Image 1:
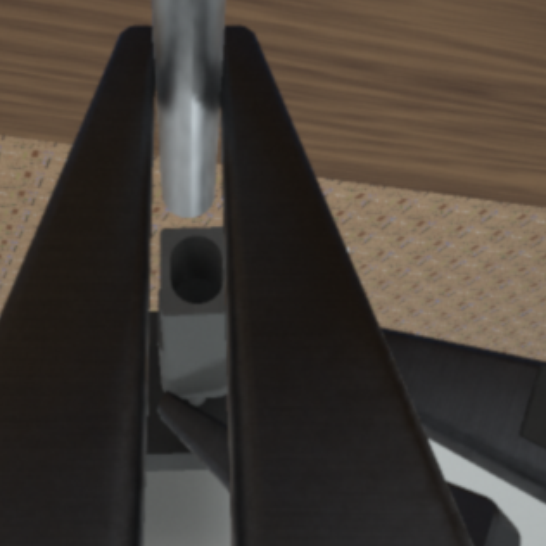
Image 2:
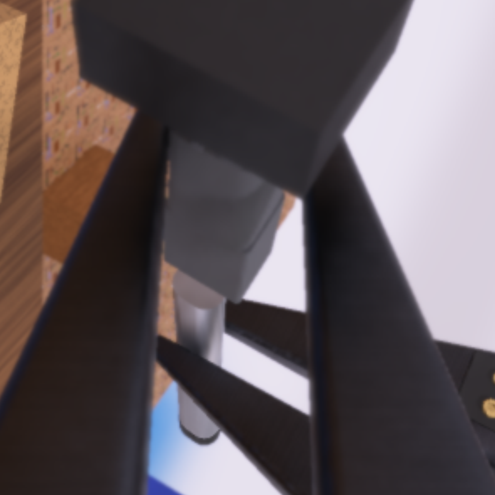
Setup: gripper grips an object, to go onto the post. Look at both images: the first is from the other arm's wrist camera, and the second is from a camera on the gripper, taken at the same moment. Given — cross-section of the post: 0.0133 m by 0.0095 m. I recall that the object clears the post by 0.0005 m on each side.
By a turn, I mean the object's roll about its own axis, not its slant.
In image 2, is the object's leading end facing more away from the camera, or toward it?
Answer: away
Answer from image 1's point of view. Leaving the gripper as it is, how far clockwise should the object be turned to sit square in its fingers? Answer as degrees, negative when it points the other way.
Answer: 30
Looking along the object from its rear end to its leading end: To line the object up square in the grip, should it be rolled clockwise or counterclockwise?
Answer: counterclockwise
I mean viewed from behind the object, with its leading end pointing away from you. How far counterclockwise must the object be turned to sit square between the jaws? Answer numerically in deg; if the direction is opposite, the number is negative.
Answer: 30
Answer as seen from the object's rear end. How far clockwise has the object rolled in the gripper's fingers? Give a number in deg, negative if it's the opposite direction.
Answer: 30
